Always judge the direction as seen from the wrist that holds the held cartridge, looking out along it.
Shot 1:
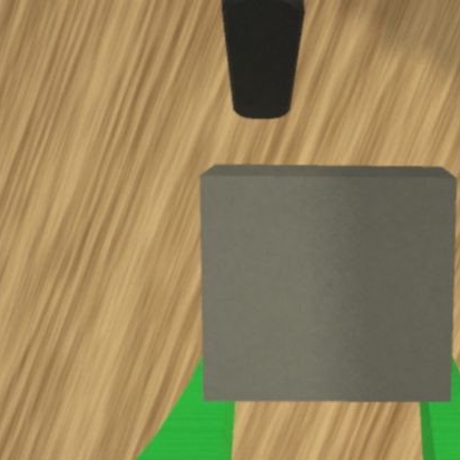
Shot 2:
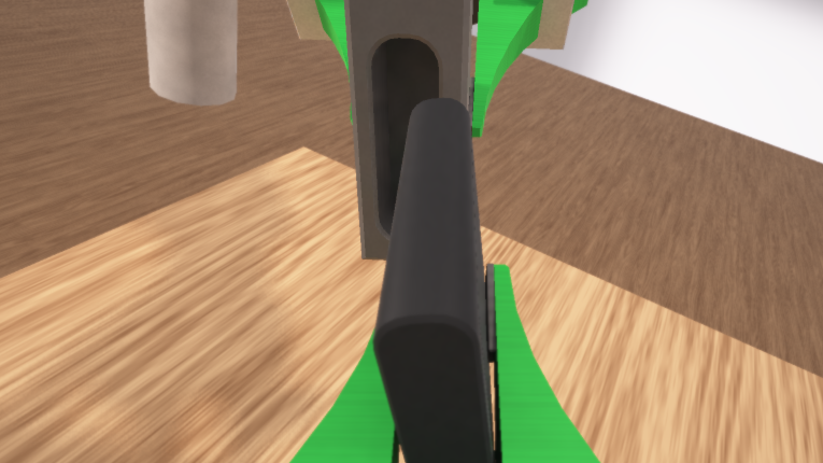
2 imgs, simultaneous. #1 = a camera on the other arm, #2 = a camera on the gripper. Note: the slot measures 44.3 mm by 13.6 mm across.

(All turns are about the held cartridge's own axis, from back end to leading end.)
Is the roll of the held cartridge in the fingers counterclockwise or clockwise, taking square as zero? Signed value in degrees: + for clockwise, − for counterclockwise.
-7
